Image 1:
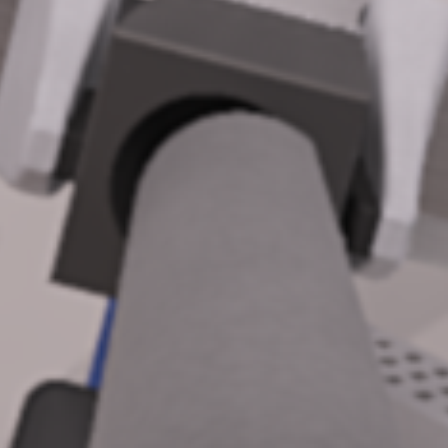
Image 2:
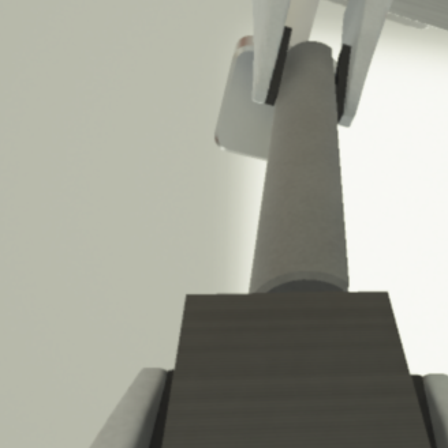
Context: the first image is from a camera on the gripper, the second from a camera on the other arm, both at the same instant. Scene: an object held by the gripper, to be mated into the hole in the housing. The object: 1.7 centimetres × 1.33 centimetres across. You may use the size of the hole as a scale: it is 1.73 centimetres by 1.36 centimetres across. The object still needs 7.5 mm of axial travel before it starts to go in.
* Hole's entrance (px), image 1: (208, 191)
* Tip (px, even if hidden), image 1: (238, 213)
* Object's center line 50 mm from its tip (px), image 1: (253, 418)
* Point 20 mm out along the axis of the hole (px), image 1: (189, 243)
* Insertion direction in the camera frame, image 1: [0.04, -0.11, 0.99]
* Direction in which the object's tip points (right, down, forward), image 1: [-0.04, -0.13, 0.99]
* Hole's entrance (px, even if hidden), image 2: (286, 363)
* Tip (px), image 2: (307, 324)
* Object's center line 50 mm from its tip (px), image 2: (310, 156)
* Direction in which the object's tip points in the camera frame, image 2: [-0.02, 0.50, -0.87]
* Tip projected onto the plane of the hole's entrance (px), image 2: (311, 365)
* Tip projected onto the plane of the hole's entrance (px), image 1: (243, 195)
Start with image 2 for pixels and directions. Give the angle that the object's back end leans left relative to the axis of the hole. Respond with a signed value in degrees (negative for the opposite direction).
-4
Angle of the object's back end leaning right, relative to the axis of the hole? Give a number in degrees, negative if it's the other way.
4
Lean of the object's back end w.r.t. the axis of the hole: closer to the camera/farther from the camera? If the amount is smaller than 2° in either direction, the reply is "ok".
ok
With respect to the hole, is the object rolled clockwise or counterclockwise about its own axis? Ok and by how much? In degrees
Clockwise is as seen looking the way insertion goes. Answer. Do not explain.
Counterclockwise, 4°
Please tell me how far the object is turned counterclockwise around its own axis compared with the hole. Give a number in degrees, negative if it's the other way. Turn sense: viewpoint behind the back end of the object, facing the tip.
4
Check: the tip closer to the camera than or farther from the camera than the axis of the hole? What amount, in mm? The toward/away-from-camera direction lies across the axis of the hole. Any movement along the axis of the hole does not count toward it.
Farther, 1 mm
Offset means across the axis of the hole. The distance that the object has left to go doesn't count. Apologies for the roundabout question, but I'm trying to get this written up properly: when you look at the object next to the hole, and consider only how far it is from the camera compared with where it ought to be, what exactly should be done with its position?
Move it closer to the camera
